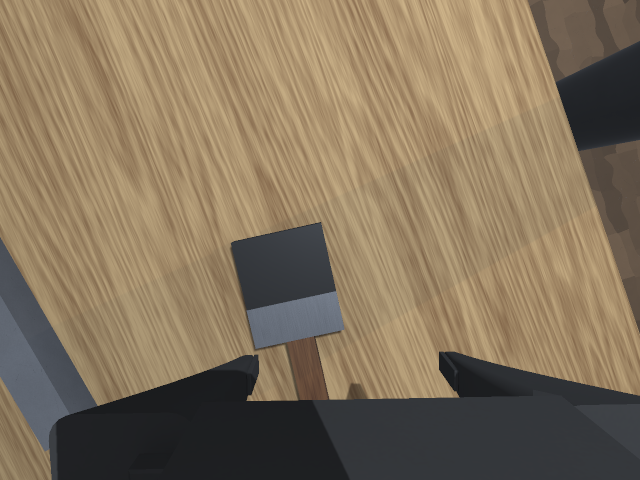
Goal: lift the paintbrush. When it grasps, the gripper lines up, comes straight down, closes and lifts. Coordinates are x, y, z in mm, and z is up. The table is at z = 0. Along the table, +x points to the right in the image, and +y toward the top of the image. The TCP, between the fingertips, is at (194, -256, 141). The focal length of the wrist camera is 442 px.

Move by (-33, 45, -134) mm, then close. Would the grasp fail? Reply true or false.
true

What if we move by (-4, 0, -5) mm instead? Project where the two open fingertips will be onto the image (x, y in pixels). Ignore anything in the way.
(249, 358) and (424, 355)

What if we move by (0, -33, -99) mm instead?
(282, 355) and (391, 353)

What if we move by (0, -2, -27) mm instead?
(267, 345) and (421, 342)

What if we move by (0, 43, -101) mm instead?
(281, 226) and (392, 224)

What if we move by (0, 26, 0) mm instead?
(258, 291) and (440, 288)

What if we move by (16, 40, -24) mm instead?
(306, 245) and (465, 242)

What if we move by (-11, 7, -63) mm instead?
(254, 303) and (382, 300)

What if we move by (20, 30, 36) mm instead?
(314, 306) and (552, 302)
